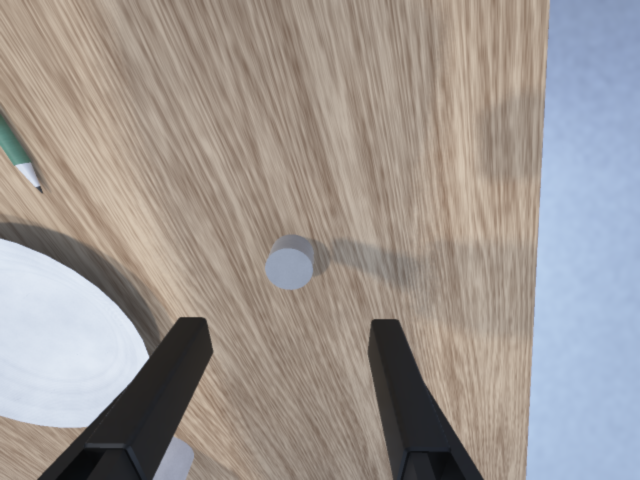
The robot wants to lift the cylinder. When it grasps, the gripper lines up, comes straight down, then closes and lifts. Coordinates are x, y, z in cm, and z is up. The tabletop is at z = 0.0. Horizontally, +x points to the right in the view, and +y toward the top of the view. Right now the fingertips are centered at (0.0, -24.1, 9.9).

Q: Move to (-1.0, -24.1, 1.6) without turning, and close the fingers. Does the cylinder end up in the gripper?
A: No.

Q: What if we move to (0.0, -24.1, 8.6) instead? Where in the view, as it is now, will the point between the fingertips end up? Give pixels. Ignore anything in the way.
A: (293, 311)

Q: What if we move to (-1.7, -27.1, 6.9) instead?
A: (266, 337)
